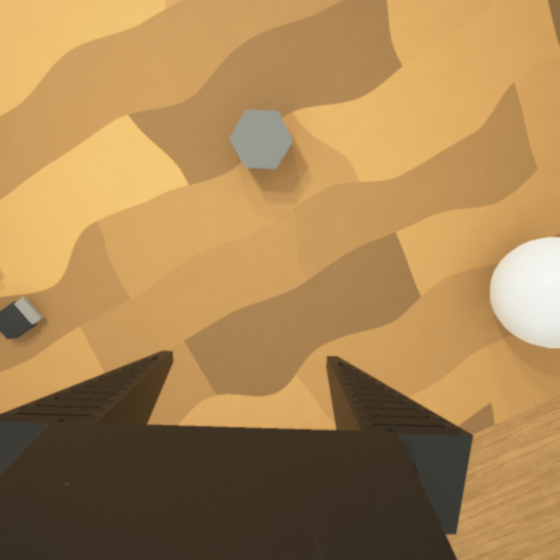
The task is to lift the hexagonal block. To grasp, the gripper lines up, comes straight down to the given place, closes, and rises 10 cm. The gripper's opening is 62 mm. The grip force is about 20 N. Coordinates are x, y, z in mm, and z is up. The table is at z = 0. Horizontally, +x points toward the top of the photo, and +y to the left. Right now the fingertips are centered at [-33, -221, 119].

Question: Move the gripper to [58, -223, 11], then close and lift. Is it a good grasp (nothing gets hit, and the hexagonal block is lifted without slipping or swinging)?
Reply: Yes

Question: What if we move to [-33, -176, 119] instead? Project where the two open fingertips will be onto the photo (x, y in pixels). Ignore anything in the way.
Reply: [61, 356] and [214, 361]

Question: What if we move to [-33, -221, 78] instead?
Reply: [194, 322] and [317, 326]
